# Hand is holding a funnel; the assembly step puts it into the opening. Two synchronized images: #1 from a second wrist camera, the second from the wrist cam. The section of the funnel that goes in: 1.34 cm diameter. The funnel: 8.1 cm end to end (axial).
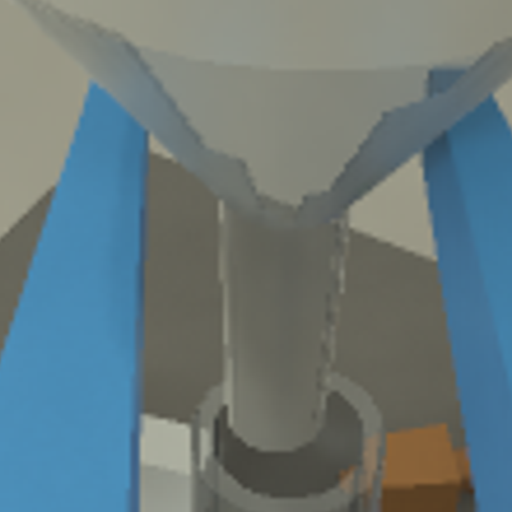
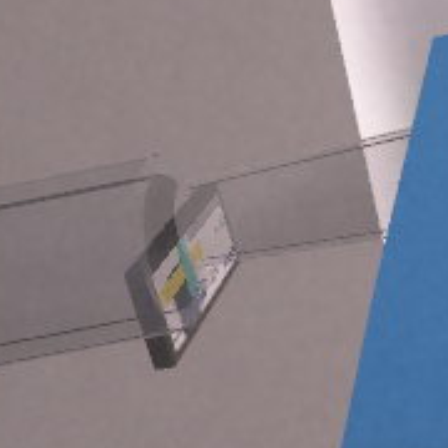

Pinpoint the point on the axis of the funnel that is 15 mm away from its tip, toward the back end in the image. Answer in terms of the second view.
[311, 200]
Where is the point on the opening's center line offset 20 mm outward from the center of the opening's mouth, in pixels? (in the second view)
[331, 210]
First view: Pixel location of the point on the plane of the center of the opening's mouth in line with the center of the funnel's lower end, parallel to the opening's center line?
[274, 431]
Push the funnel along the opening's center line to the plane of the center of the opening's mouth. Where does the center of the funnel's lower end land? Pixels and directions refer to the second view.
[169, 228]
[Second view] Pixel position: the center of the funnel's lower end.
[192, 224]
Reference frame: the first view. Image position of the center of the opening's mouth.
[288, 436]
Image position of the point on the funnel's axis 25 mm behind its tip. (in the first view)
[283, 248]
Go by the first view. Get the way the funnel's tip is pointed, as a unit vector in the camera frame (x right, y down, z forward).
[-0.07, 0.81, 0.59]
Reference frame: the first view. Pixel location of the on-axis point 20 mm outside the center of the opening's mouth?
[296, 308]
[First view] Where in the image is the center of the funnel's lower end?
[275, 413]
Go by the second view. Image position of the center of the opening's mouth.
[172, 241]
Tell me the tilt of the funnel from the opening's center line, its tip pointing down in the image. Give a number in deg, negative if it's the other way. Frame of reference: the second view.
0
